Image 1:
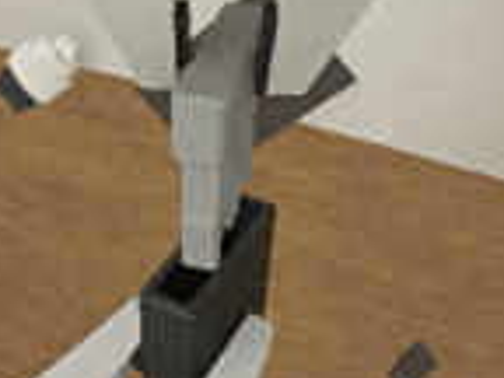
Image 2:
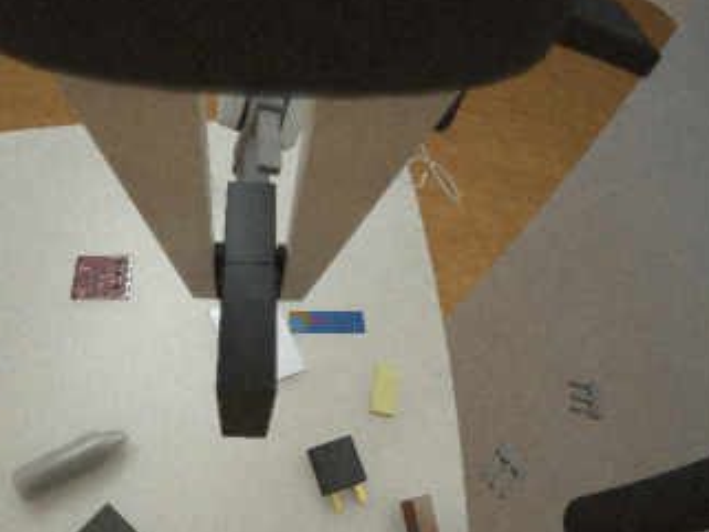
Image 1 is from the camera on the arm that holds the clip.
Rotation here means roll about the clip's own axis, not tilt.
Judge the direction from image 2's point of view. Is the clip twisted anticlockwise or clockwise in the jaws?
anticlockwise

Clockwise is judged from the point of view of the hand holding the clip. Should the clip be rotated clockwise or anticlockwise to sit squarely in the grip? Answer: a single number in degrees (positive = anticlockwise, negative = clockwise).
13

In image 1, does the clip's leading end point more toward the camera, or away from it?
away
